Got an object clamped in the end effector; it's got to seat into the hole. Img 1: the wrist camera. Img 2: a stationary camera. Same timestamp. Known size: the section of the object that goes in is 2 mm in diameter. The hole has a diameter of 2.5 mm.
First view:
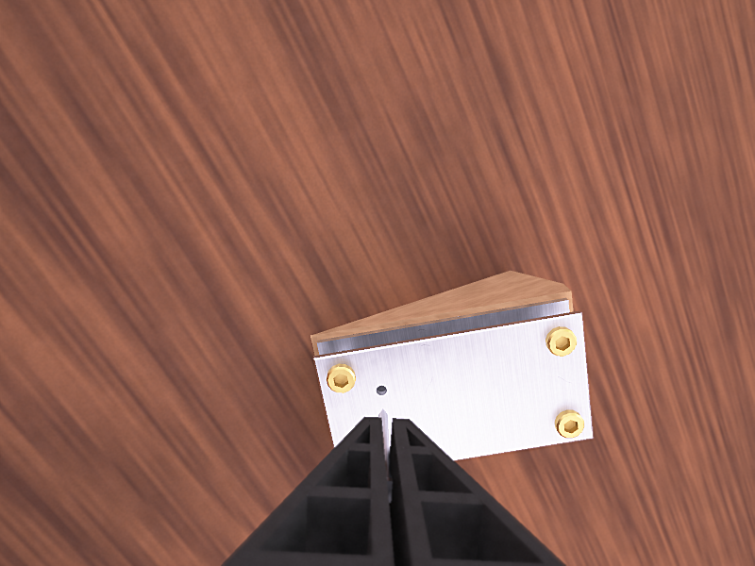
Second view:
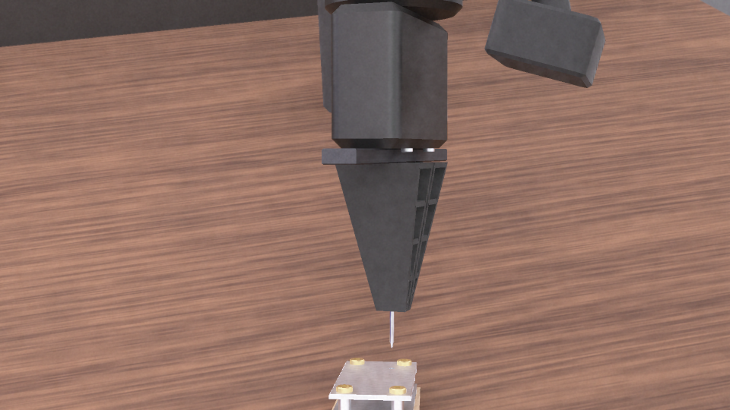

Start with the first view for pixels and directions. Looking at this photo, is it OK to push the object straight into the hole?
Yes. It's lined up and straight, so push it straight in.
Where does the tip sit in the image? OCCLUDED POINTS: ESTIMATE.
(382, 409)
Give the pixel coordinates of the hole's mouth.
(381, 390)
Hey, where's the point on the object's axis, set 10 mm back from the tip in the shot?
(383, 433)
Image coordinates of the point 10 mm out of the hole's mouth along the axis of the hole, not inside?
(382, 411)
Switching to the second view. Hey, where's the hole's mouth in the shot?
(391, 368)
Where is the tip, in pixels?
(391, 347)
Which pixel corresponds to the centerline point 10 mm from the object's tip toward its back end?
(391, 325)
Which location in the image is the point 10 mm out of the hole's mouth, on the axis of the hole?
(392, 345)
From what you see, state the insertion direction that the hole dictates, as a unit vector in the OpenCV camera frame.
[0.00, 1.00, 0.06]
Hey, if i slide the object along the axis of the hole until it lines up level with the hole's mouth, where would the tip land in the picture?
(391, 368)
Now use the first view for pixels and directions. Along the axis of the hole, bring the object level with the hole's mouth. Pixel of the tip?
(382, 390)
